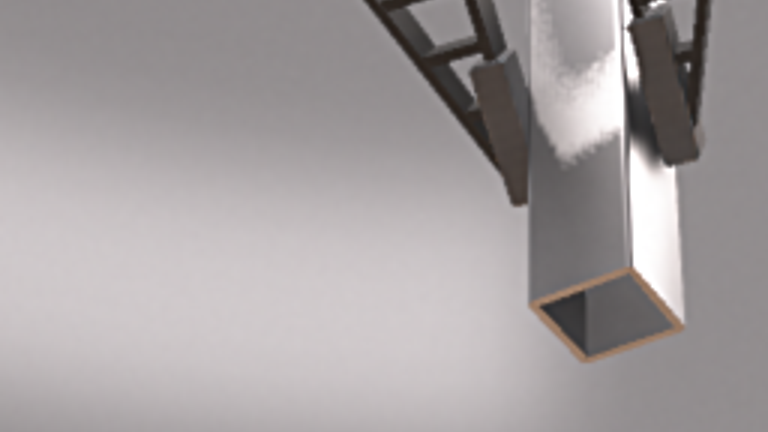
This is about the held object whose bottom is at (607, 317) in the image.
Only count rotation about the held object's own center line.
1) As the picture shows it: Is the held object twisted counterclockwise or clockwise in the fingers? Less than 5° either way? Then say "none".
counterclockwise
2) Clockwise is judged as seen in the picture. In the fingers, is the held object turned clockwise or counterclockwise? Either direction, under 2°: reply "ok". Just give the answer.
counterclockwise
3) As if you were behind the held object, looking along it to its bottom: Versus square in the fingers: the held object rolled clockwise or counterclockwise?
clockwise
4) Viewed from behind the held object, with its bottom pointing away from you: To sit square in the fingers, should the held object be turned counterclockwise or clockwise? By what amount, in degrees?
counterclockwise, 9.6°
